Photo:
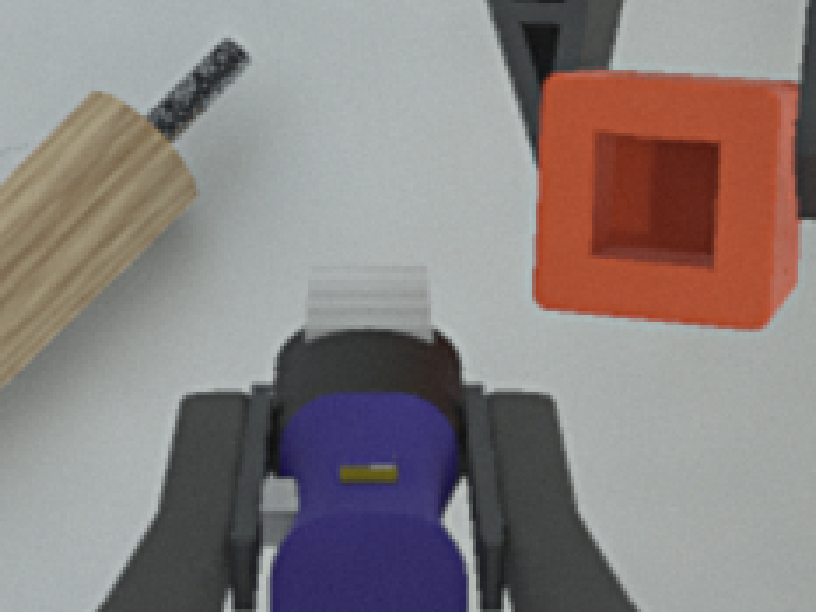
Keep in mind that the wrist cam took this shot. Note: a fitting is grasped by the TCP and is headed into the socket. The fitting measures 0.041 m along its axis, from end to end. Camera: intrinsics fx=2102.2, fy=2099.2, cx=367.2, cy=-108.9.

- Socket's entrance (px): (654, 200)
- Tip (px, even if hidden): (368, 319)
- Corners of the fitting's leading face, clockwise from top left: (312, 266), (424, 266), (423, 371), (313, 371)
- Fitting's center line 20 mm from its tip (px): (368, 432)
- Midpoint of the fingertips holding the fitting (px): (367, 414)
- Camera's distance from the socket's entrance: 16.2 cm
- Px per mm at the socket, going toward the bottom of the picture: 13.3
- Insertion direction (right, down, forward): [0.28, 0.07, 0.96]
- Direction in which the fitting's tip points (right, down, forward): [0.00, -0.18, 0.98]
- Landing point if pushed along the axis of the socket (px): (377, 315)
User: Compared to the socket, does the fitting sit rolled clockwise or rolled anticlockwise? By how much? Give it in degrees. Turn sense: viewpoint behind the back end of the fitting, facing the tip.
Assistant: 1° anticlockwise
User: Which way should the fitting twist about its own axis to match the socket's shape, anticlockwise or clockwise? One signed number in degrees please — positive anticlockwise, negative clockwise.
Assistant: -1
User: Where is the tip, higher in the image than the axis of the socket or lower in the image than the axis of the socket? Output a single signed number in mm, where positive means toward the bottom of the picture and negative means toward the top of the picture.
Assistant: 9.3
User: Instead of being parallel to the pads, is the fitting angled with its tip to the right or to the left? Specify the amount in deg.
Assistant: 0°
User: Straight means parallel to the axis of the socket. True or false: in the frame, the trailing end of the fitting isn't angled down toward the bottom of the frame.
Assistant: False
